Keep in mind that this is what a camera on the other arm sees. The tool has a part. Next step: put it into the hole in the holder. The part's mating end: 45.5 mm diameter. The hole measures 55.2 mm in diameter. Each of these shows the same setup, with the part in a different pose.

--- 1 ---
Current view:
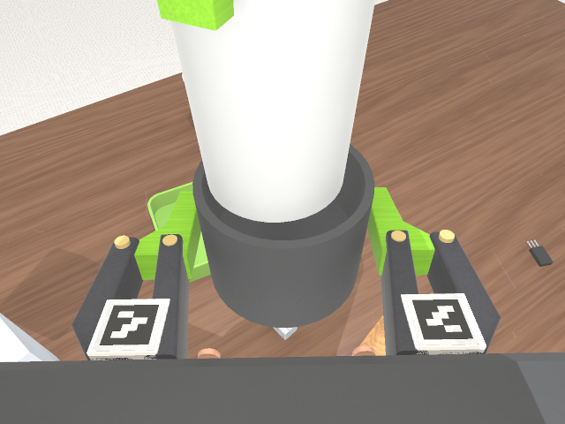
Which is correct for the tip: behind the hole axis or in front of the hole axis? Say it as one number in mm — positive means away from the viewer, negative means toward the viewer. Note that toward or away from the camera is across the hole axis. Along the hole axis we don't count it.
0

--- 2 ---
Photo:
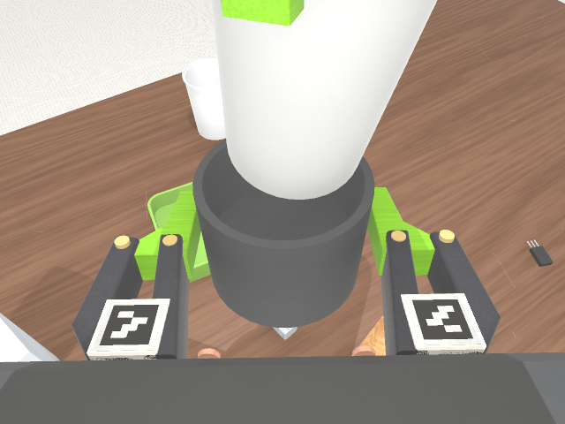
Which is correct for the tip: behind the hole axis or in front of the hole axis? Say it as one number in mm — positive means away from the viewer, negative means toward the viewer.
9

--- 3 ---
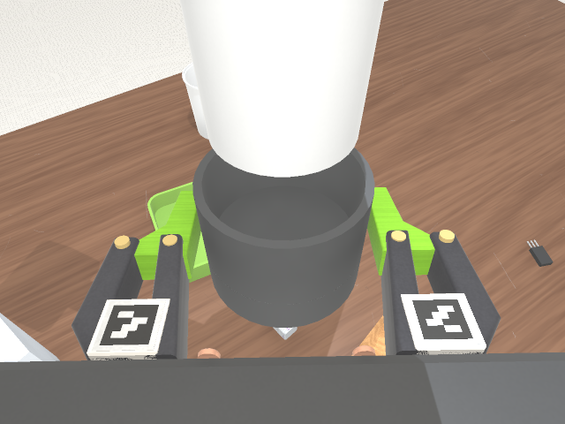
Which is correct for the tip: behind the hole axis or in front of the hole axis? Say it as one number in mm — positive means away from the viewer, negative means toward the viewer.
0

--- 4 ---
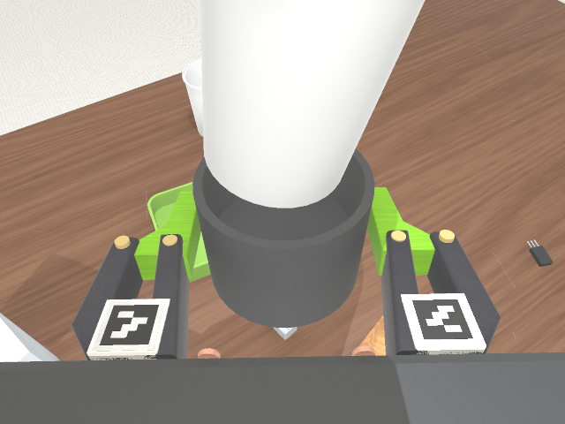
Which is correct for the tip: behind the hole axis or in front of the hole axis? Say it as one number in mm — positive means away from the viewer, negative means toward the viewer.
0

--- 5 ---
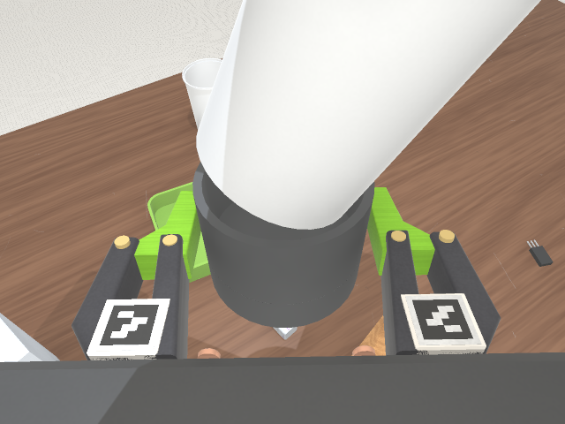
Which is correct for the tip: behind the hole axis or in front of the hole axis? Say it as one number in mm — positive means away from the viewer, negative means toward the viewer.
-18

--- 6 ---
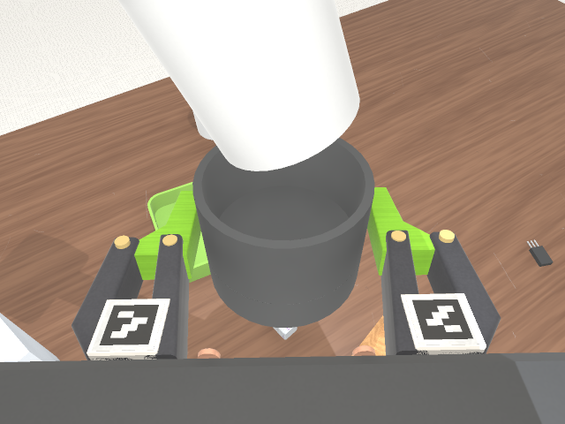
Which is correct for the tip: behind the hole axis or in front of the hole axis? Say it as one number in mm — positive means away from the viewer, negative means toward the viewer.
4

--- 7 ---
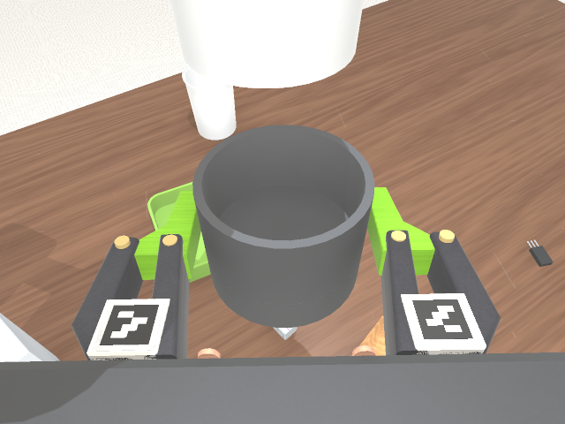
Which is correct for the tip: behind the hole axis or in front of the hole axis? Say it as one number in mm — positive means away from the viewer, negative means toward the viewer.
2
